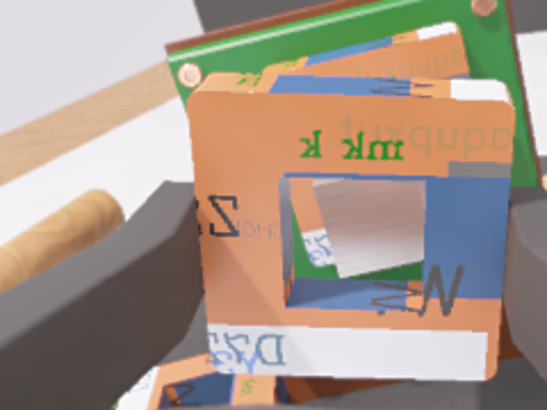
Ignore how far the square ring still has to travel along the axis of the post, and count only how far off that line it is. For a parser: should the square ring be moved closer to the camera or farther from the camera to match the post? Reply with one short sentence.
It should be moved farther from the camera.

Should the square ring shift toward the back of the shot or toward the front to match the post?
Toward the back

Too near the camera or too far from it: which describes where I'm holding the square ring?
Too near the camera.

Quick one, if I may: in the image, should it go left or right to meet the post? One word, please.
right

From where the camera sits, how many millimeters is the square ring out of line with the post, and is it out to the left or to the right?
3.6 mm, to the left

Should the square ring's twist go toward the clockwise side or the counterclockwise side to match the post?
counterclockwise

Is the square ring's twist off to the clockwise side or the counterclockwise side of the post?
clockwise

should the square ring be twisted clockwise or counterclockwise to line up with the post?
counterclockwise
